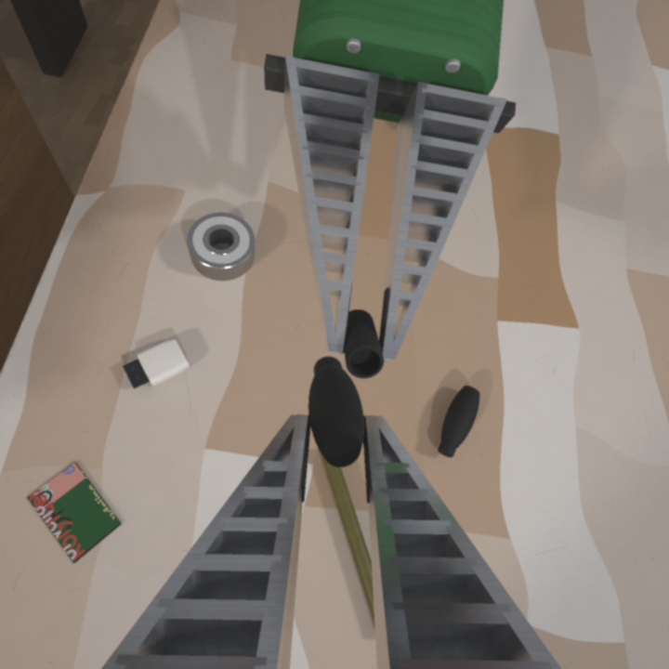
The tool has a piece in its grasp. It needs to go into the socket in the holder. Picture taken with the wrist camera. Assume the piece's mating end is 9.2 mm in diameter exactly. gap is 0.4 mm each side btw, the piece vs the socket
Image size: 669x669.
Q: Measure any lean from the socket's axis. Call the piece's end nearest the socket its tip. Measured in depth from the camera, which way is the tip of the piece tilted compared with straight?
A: Away from the camera

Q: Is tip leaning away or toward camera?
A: away

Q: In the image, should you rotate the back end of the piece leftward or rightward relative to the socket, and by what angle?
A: Leftward, 3°

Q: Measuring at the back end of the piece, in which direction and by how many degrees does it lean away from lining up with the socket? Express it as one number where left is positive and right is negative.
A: -3°

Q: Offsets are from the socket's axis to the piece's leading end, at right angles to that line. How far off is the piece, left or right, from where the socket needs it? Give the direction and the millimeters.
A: 12.1 mm left

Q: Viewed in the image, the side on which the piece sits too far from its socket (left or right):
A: Left

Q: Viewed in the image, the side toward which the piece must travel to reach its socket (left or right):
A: Right
